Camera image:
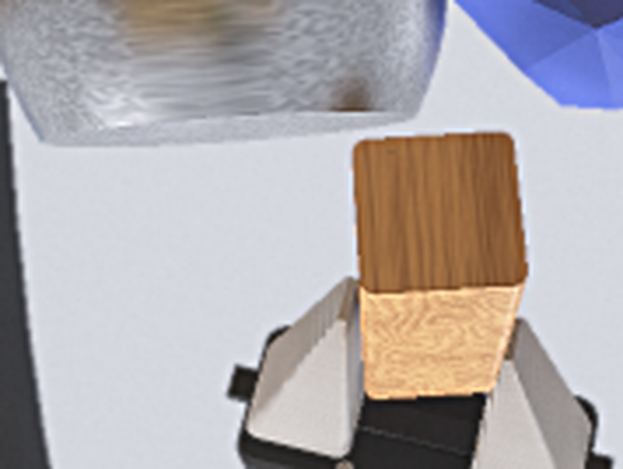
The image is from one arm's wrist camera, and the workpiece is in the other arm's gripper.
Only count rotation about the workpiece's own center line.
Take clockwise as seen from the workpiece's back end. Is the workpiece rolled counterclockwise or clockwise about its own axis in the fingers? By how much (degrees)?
clockwise, 18°

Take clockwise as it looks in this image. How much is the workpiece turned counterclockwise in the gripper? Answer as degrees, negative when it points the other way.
18

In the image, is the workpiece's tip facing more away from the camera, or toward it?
toward

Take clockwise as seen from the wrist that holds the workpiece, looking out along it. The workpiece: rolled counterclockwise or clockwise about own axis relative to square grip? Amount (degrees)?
clockwise, 18°

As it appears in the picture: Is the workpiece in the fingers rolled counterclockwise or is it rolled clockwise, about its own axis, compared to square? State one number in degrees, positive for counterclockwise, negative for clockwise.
18
